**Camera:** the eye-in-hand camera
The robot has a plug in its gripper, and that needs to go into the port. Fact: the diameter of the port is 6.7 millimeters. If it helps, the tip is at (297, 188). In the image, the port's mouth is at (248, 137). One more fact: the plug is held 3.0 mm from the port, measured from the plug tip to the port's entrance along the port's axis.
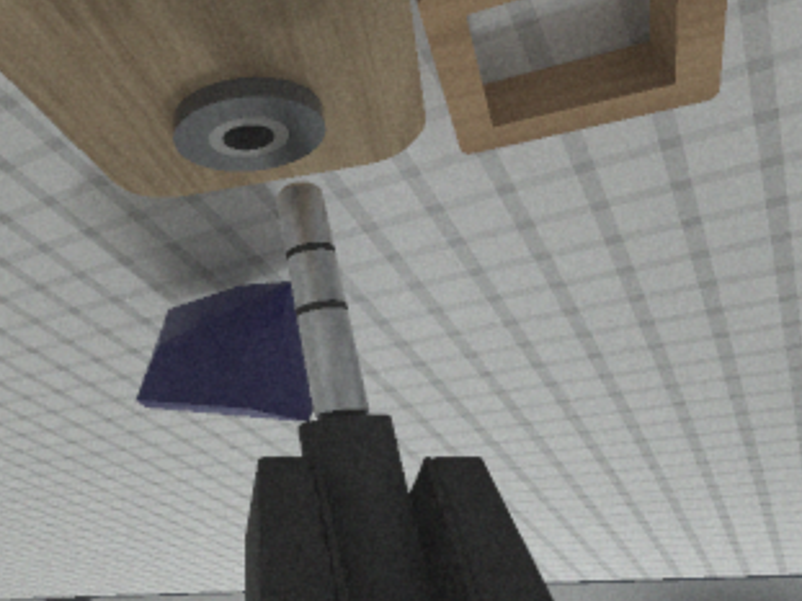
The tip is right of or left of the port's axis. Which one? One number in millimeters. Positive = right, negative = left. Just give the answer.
5.8
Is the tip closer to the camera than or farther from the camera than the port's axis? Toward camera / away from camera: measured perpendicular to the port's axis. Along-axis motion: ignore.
farther
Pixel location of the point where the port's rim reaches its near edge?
(246, 124)
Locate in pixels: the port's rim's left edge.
(222, 140)
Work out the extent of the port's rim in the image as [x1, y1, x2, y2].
[222, 124, 274, 150]
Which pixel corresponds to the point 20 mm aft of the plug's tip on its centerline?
(326, 335)
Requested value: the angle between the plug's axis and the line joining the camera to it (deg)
66
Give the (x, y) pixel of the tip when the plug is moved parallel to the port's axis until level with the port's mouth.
(295, 169)
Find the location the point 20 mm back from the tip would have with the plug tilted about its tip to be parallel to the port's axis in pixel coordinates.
(315, 335)
